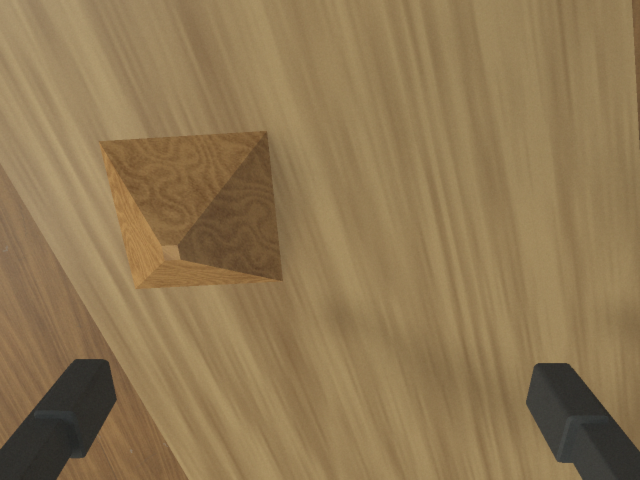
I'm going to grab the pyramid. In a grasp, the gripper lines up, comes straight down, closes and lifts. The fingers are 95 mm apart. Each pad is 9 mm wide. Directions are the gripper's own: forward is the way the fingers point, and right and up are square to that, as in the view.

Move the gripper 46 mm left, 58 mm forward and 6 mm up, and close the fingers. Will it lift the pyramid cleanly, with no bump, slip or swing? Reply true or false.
false

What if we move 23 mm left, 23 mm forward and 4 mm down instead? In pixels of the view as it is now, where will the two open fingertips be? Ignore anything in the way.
[67, 334] and [411, 336]

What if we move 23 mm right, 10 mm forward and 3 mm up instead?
[220, 344] and [607, 347]

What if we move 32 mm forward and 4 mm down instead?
[160, 319] and [483, 321]

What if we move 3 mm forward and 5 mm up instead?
[116, 354] and [527, 358]

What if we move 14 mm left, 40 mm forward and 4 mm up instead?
[116, 280] and [432, 282]

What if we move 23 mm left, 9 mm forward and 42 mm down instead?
[69, 475] and [406, 478]

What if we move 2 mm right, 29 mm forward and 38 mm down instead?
[178, 413] and [478, 415]
